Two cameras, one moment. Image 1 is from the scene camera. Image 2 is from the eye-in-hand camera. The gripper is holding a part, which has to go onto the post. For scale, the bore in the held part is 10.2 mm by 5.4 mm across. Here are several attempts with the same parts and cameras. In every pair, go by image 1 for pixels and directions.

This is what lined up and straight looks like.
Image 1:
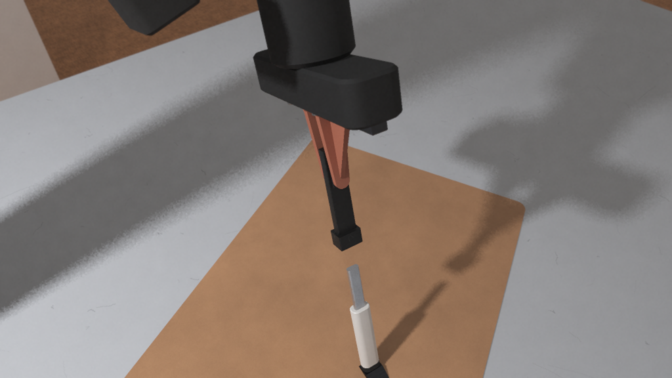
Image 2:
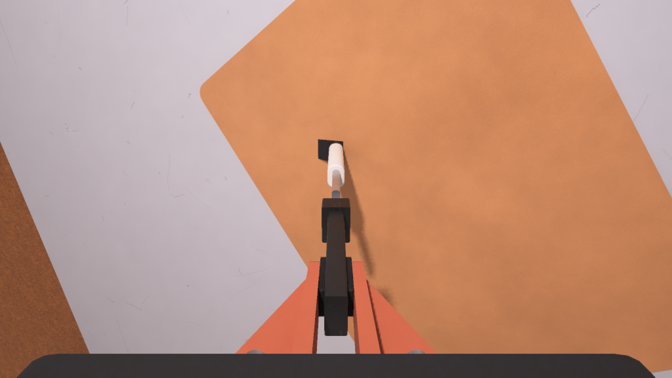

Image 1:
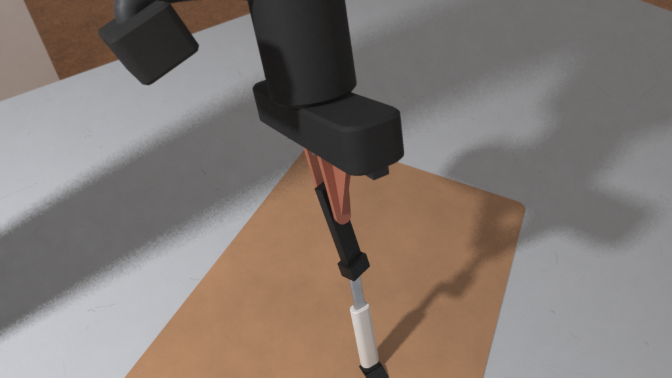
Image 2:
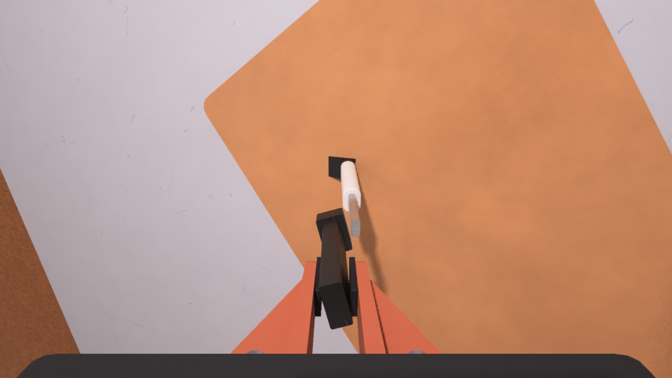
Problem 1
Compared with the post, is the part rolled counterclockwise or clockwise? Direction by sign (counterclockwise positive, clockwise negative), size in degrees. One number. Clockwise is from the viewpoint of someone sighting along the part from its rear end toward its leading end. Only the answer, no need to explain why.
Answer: 15

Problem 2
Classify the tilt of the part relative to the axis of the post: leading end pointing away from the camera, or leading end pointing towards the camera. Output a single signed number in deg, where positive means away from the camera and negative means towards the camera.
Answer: 3

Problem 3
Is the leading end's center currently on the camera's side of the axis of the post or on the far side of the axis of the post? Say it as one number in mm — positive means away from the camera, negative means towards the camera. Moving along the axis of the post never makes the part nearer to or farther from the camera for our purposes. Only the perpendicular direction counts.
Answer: -11

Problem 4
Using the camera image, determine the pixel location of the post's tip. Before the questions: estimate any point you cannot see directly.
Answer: (352, 267)

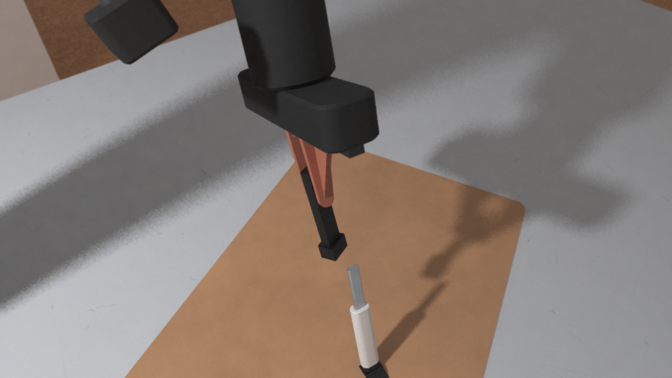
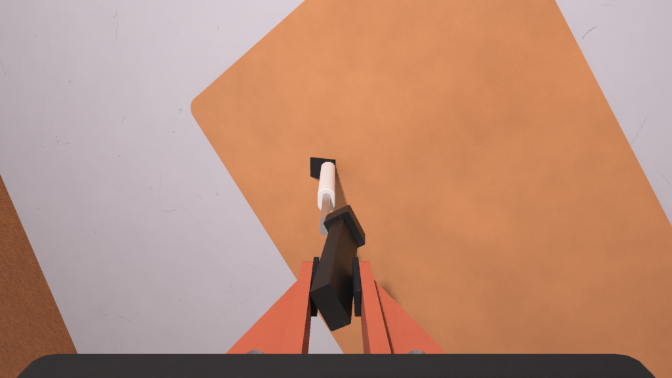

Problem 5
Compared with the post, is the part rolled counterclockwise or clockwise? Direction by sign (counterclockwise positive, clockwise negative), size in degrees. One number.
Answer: 28

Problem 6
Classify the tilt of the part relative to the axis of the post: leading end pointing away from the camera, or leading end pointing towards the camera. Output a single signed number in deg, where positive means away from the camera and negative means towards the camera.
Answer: 7

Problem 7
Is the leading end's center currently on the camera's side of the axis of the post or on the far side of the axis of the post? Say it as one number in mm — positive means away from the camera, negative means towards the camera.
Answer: 7

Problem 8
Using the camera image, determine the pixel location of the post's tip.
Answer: (352, 267)

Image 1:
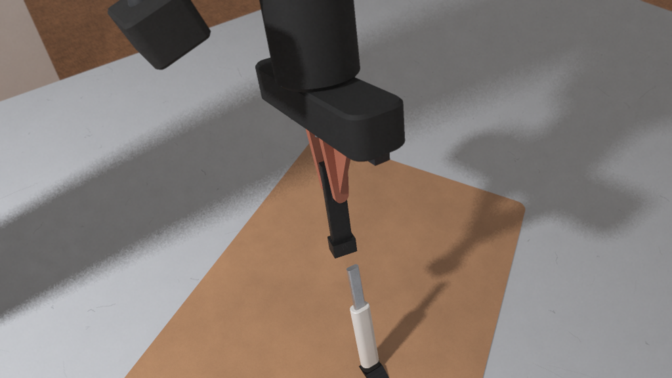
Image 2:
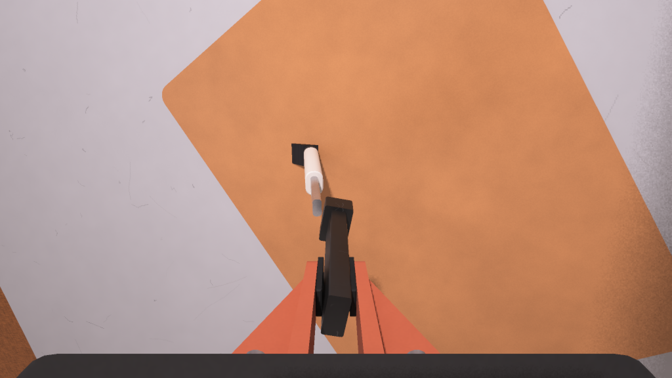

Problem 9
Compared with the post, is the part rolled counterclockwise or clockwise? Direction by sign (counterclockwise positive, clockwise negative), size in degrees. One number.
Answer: -10

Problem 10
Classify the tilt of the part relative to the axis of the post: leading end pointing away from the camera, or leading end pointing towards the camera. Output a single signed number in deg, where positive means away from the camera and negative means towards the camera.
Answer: 5

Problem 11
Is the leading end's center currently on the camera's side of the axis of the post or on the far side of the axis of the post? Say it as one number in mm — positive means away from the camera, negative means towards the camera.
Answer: 7

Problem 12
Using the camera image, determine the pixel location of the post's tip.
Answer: (352, 267)
